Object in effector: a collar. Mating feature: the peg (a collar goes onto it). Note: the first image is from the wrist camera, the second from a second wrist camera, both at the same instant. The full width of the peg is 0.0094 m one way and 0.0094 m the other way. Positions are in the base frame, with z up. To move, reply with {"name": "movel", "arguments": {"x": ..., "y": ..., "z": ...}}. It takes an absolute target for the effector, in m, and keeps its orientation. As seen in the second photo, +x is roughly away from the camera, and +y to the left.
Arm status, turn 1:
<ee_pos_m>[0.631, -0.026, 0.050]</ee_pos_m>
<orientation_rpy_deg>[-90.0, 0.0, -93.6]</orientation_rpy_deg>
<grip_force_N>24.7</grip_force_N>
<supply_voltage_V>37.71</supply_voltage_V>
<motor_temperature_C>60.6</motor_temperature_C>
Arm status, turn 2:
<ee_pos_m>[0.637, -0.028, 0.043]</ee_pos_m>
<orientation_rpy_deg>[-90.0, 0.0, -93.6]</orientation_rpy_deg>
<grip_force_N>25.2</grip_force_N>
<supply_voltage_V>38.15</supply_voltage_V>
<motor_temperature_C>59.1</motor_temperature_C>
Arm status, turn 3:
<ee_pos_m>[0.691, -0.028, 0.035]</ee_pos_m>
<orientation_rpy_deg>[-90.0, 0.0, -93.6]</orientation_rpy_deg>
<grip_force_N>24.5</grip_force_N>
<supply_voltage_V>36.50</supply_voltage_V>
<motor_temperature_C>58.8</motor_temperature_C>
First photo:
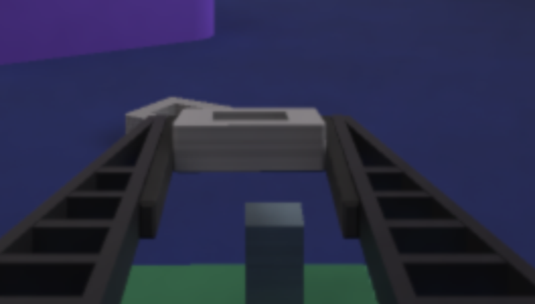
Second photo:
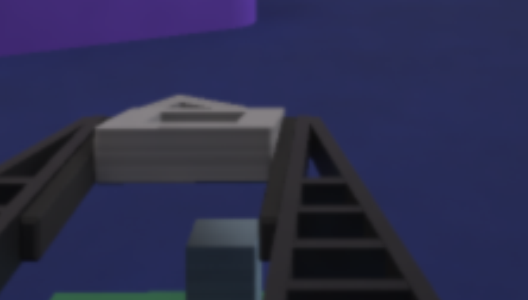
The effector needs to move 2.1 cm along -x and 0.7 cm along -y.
{"name": "movel", "arguments": {"x": 0.670, "y": -0.035, "z": 0.035}}

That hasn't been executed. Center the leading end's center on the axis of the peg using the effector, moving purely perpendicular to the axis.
{"name": "movel", "arguments": {"x": 0.691, "y": -0.032, "z": 0.035}}

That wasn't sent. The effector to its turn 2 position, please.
{"name": "movel", "arguments": {"x": 0.637, "y": -0.028, "z": 0.043}}
